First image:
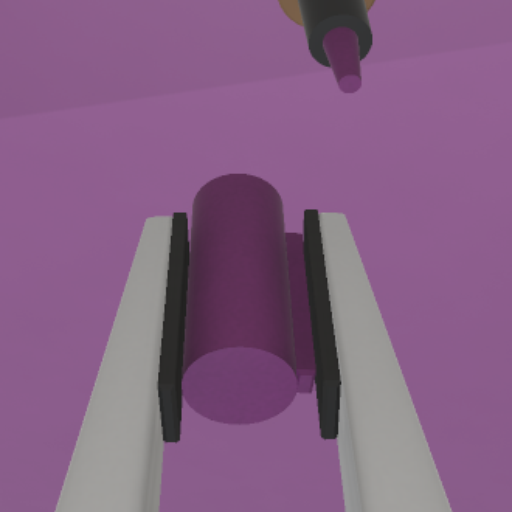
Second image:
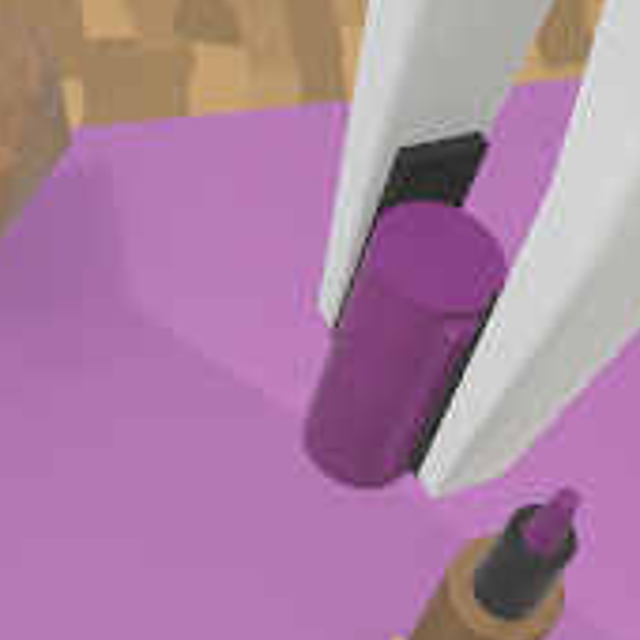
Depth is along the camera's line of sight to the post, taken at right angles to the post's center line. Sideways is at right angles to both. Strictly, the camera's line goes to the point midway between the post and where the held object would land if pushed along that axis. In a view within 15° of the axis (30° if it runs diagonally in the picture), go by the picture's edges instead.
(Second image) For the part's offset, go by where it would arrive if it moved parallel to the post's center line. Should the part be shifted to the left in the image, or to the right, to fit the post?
It should be shifted to the right.
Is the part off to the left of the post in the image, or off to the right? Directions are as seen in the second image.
It's off to the left.
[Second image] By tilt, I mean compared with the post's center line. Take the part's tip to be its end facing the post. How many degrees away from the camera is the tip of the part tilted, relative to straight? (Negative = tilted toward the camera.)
-5°
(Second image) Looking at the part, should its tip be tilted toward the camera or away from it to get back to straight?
away
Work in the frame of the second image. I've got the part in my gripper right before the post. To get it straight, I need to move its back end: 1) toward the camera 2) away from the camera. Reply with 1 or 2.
1
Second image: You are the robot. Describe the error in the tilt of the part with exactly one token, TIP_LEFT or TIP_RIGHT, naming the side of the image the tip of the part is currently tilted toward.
TIP_LEFT
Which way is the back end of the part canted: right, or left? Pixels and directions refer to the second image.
It's canted right.
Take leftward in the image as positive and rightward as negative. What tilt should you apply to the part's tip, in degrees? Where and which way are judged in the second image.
-2°
